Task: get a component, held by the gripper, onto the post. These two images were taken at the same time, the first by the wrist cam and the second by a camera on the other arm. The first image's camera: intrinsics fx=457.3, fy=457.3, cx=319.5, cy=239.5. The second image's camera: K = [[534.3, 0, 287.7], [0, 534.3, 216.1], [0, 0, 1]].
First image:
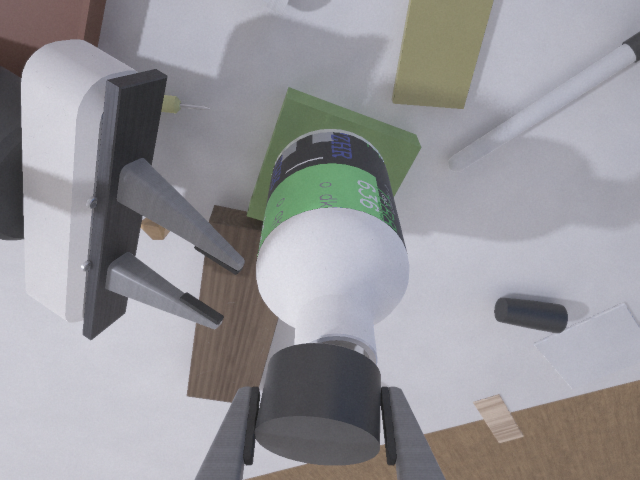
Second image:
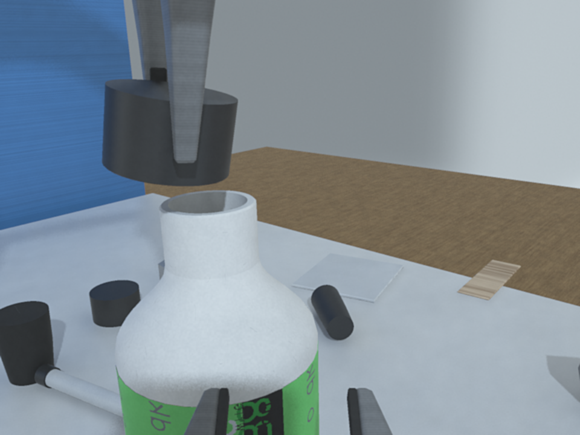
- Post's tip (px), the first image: [335, 363]
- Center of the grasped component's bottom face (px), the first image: [324, 372]
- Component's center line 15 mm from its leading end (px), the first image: [318, 424]
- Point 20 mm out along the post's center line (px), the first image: [337, 419]
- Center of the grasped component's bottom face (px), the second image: [167, 167]
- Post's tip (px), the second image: [208, 201]
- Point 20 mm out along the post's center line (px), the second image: [202, 131]
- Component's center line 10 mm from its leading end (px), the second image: [170, 129]
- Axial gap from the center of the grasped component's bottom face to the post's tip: 12 mm
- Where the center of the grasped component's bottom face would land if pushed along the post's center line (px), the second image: [171, 210]
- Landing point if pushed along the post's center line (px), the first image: [323, 340]
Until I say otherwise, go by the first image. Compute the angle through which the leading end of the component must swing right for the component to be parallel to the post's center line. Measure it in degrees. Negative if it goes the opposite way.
-6
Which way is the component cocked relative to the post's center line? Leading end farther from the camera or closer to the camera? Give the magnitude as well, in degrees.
Closer, 9°
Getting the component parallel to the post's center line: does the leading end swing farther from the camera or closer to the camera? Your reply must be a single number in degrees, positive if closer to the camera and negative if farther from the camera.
-9
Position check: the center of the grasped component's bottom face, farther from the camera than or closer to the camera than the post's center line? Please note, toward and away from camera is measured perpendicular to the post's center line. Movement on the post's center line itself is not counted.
Closer
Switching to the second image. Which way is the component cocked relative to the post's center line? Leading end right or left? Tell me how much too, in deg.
Left, 10°
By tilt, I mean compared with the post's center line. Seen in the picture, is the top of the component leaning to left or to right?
right
